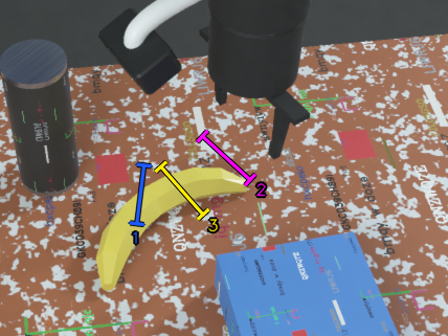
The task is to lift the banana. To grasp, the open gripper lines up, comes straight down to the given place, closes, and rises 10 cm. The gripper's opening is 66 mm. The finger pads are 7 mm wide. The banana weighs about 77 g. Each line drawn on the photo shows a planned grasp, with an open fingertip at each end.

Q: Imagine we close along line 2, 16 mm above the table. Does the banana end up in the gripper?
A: No
